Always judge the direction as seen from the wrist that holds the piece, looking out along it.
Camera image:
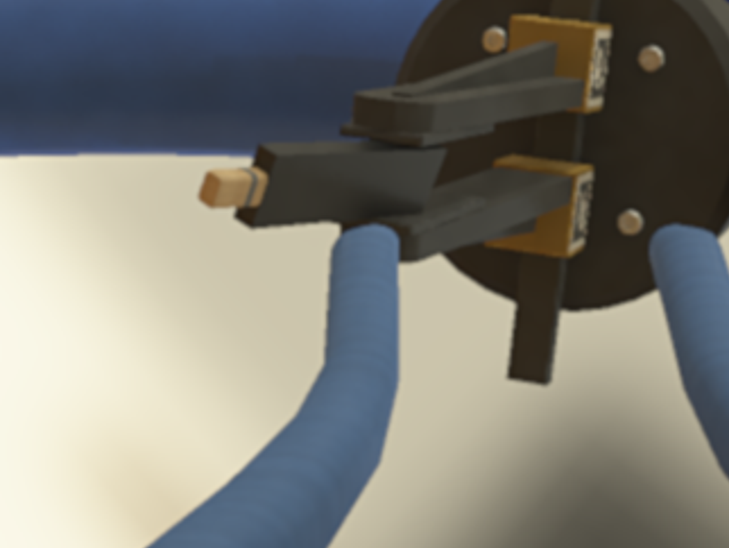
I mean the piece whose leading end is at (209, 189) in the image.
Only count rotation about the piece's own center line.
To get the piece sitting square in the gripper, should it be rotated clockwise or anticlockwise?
Clockwise
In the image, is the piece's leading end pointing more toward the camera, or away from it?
Toward
